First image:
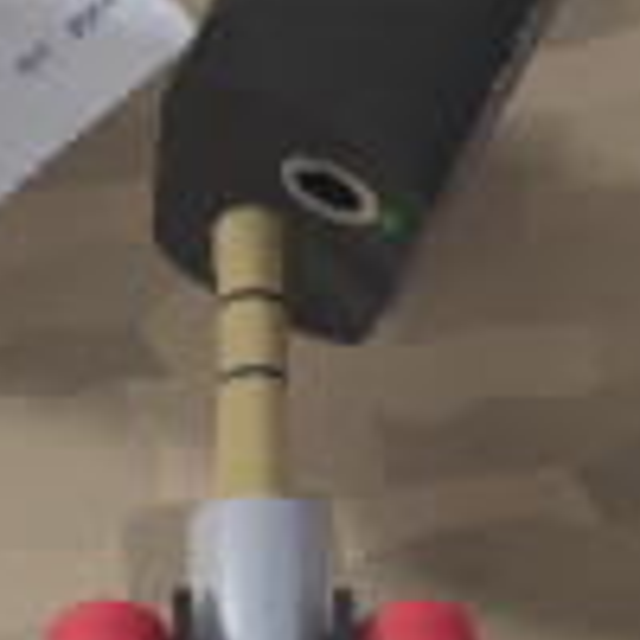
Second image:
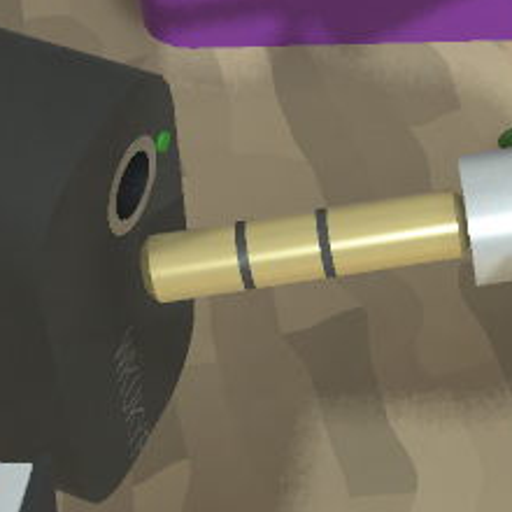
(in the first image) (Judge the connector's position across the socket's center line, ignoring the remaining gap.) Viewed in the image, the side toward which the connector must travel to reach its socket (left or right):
Right
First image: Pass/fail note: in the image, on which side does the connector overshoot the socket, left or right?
Left
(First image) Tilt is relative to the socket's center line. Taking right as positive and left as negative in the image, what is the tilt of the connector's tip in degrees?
-25°
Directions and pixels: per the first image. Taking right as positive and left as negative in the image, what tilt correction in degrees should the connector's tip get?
25°
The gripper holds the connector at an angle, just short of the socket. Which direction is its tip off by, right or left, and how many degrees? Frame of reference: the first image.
Left, 25 degrees
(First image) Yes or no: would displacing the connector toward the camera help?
Yes
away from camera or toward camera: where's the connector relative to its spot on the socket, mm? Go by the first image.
away from camera, 5 mm
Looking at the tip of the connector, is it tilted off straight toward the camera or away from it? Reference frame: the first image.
Away
